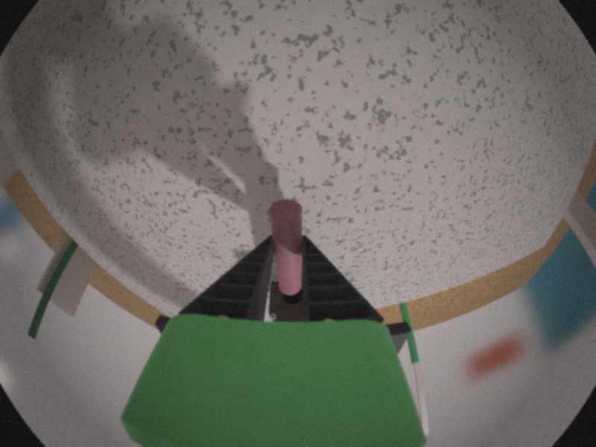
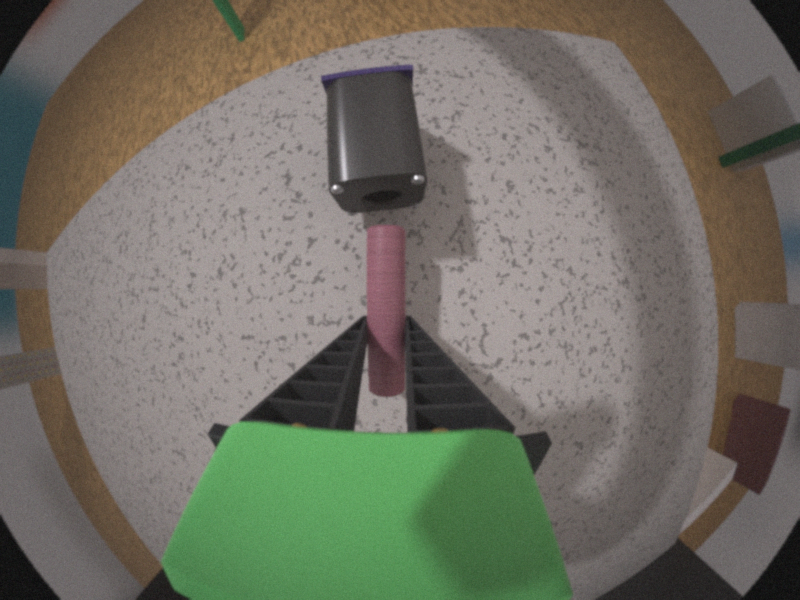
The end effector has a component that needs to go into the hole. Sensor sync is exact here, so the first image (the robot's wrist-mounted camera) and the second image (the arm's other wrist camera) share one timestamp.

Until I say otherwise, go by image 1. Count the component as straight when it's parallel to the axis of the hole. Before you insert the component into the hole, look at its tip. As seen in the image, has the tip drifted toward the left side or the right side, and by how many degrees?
The left side, 7 degrees
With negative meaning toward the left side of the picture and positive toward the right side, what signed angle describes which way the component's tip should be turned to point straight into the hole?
+7°
